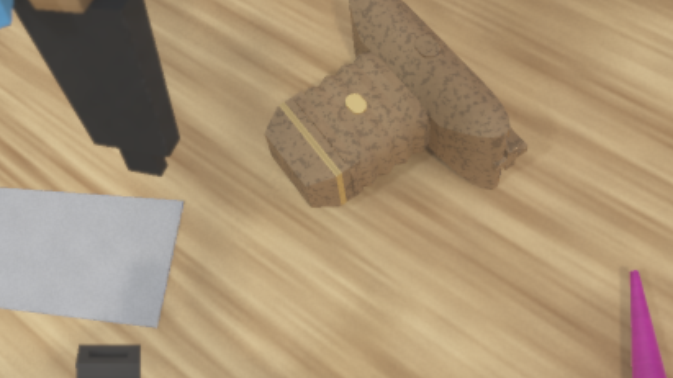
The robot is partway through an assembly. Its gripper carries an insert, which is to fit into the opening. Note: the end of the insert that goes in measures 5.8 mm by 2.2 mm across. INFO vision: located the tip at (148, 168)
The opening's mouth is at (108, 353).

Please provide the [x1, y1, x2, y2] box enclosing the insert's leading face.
[128, 160, 168, 177]

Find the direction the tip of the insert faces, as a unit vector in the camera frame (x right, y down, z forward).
[0.28, 0.57, 0.77]

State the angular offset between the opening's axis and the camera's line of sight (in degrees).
61.6°

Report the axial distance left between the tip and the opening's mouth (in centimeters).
2.9 cm

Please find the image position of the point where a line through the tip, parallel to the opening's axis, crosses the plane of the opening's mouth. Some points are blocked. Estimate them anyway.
(148, 345)

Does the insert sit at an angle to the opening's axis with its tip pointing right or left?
Right

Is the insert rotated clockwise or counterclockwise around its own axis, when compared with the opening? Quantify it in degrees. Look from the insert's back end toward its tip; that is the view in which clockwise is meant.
Clockwise, 31.5°

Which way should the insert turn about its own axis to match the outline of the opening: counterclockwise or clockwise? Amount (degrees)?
Counterclockwise, 31.5°

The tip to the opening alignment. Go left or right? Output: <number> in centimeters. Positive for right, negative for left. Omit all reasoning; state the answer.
-0.6

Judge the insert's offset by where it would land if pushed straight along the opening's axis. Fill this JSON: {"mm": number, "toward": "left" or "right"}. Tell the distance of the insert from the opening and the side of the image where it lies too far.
{"mm": 6, "toward": "right"}

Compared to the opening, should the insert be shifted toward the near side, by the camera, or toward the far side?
Toward the near side, 3 mm.

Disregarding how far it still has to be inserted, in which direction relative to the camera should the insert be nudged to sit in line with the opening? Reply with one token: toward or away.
toward

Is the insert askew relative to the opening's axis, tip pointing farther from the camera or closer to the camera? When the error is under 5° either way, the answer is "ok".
Farther
